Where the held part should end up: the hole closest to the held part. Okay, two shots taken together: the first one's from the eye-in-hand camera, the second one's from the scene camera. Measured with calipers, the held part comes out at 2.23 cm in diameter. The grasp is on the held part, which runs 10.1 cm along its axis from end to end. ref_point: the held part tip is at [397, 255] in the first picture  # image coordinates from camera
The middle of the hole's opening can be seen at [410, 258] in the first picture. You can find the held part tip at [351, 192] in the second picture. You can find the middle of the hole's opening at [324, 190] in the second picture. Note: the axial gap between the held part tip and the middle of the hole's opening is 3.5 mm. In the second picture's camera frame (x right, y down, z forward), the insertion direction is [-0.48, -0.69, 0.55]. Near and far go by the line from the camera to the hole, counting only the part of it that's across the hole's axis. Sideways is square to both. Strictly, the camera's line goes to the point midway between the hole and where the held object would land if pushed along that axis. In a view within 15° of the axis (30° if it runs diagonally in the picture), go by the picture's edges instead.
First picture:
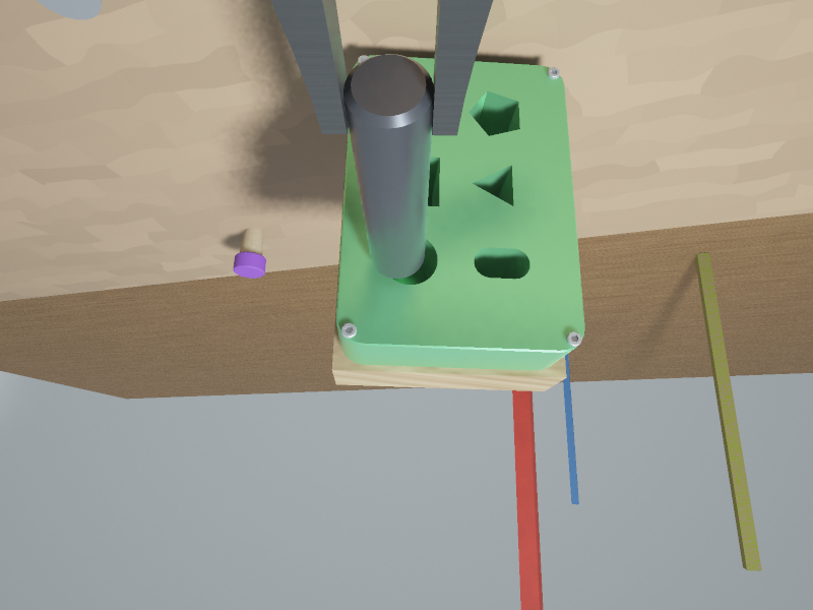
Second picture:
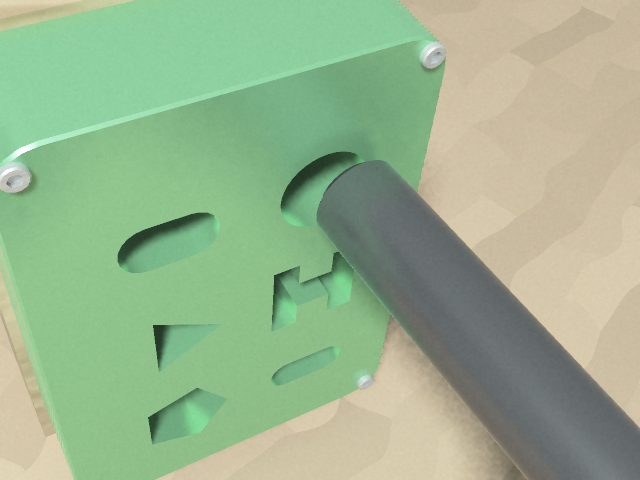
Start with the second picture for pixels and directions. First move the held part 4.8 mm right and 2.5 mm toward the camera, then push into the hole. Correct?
Not yet. That move goes the wrong way. Tilt the held part's back end 3° left and 2° toward the camera, pivoting on its tip. Shift the held part 4.8 mm left and 2.5 mm toward the camera. Then slide it straight in.
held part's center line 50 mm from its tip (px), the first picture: [394, 192]
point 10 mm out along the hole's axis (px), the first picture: [411, 249]
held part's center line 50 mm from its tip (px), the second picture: [487, 346]
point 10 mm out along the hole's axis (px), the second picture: [345, 218]
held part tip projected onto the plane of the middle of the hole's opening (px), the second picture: [344, 183]
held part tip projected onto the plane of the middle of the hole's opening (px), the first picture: [397, 258]
